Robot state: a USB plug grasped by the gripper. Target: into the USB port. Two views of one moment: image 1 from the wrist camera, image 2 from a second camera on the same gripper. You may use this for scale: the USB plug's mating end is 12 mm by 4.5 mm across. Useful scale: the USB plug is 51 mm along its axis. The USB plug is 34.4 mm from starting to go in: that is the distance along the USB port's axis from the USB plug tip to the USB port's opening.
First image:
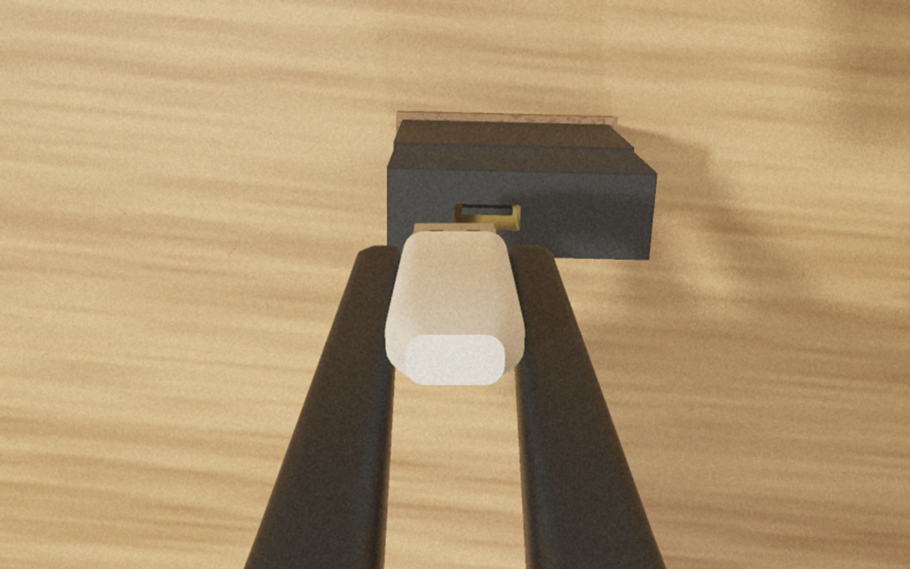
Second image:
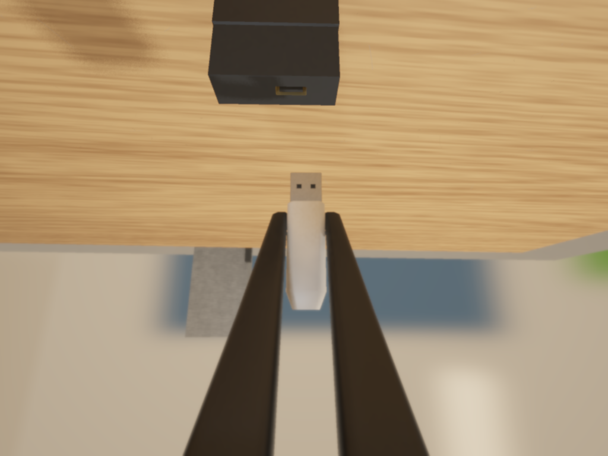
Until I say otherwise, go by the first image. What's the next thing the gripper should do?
Tilt the USB plug's rear end 2° down in the image, pivoting on its tip. Move the USB plug 6.0 mm right and 5.5 mm down in the image. Then push it straight in.
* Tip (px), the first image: (455, 237)
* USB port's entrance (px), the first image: (487, 217)
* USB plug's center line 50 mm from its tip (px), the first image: (455, 357)
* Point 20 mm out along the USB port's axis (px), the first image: (491, 246)
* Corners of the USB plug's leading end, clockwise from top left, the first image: (414, 222), (495, 222), (494, 252), (415, 252)
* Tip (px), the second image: (306, 174)
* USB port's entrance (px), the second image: (291, 90)
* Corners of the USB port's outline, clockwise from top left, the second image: (275, 86), (306, 86), (306, 95), (276, 94)
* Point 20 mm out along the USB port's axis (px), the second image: (290, 134)
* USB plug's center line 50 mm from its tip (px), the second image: (306, 307)
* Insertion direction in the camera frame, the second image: [0.00, -0.96, 0.28]
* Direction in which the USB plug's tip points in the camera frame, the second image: [0.00, -0.97, 0.25]
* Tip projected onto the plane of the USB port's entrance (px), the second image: (305, 100)
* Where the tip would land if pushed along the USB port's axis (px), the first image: (455, 188)

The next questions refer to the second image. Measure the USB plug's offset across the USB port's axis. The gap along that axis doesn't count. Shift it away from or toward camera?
Toward

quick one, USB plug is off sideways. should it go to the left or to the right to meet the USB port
to the left
